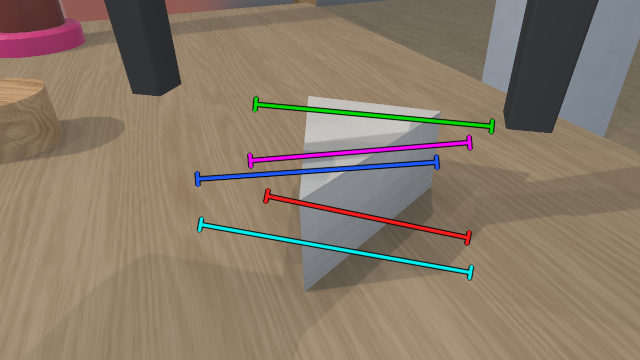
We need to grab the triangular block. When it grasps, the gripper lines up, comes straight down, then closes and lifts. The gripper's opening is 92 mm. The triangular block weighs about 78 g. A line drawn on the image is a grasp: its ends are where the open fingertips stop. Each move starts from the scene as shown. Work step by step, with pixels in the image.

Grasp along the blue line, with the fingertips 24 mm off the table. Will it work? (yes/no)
Open fingertips: [197, 179] and [436, 162]
Way in: clear.
The fingers overlap it by 13 mm from their tips.
Width at the pads: 36 mm
Once gripped, the pads press on it about 20° from head-on.
Weight: about 78 g
Center of mass: [352, 168], 9 mm horizontally from the middle of where it's gripped
The pads can hold that.
Answer: yes

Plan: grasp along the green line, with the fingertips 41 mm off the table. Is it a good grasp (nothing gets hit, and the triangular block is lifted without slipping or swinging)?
Open fingertips: [255, 104] and [491, 126]
Way in: clear.
Between the pads: nothing. They close 4 mm short of it.
Answer: No
